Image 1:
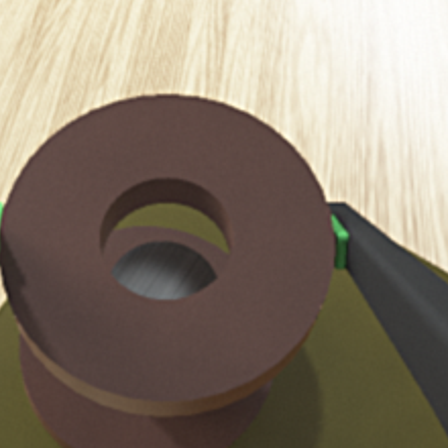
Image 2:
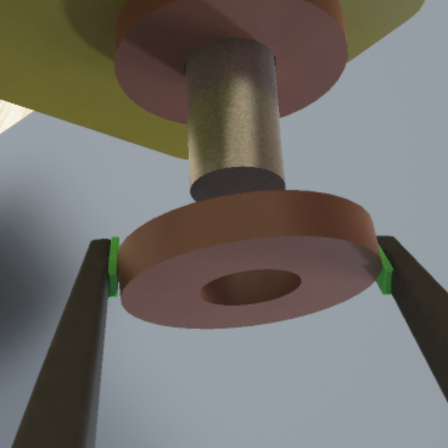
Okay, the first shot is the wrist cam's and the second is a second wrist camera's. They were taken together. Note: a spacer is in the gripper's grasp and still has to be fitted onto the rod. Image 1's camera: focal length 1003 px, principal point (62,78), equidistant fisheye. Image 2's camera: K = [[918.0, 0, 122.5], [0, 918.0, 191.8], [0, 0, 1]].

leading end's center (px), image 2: (243,245)

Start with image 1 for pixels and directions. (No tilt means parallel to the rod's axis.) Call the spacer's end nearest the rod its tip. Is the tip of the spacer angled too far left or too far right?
Too far right
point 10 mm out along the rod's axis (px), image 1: (169,275)
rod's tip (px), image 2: (237,190)

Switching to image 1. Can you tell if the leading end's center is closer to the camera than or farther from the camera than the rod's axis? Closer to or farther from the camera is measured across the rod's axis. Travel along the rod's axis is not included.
farther

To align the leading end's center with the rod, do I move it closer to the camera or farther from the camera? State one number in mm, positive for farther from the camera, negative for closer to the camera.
-1.5
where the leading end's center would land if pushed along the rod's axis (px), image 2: (240,193)
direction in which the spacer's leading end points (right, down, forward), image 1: [0.09, 0.55, 0.83]
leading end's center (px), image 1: (166,260)
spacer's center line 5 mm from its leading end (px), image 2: (246,267)
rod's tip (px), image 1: (163,294)
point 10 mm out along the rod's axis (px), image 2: (240,230)
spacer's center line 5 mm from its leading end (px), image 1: (166,248)

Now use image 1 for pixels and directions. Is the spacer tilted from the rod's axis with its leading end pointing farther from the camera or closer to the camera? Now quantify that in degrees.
1° closer
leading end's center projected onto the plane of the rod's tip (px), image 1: (159,285)
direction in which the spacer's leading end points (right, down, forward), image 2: [-0.09, -0.90, 0.43]

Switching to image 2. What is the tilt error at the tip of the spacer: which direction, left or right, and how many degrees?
Left, 5°

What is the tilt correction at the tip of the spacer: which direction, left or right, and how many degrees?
Right, 5°

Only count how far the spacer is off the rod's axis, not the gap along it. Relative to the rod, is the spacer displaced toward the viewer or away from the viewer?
Away from the viewer
